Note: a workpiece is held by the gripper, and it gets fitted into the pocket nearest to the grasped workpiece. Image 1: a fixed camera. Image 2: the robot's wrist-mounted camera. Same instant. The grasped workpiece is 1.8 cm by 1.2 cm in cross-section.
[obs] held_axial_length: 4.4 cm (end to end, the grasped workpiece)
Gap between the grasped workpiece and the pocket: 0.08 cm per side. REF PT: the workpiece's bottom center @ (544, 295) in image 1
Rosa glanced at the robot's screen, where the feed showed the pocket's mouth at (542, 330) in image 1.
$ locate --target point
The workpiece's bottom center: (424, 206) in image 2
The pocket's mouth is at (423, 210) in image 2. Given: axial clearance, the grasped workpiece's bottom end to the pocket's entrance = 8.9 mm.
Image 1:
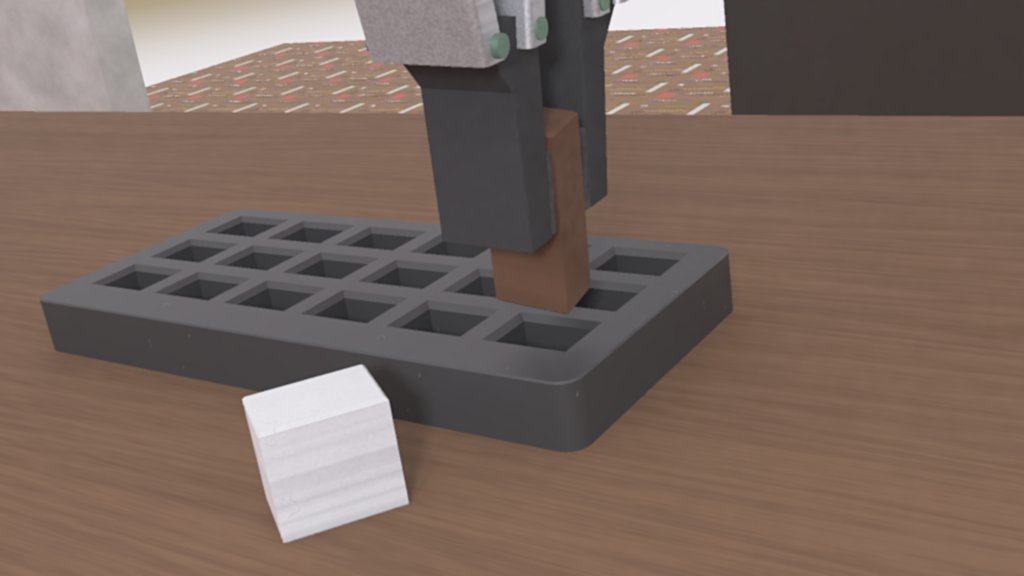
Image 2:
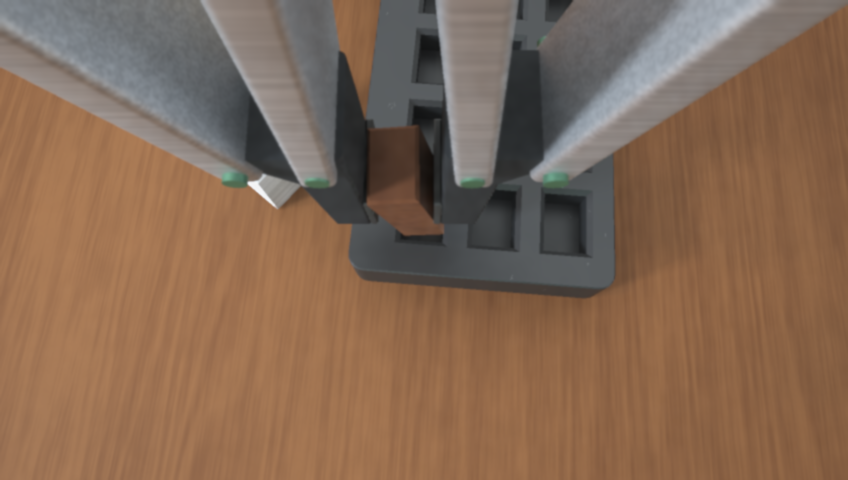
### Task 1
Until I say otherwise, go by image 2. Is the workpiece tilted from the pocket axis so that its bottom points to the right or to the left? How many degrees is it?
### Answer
right, 9 degrees
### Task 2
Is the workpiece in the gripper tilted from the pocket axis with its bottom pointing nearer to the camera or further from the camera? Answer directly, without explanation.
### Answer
further
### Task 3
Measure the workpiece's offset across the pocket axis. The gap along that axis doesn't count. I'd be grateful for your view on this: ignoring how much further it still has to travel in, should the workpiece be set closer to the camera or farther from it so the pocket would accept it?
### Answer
farther
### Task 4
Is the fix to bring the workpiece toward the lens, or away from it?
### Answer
Away from the lens, 1.7 mm.
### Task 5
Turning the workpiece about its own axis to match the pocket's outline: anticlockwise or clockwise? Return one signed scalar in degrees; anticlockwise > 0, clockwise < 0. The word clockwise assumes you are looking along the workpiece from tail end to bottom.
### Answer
-4
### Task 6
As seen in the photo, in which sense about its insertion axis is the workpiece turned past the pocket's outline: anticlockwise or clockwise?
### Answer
anticlockwise
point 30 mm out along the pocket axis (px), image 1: (524, 207)
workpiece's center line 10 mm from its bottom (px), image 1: (540, 257)
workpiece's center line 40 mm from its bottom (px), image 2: (396, 169)
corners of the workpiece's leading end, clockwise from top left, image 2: (407, 180), (441, 179), (441, 232), (407, 233)
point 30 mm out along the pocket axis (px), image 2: (423, 173)
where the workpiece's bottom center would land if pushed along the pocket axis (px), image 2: (424, 215)
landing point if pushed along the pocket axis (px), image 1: (549, 331)
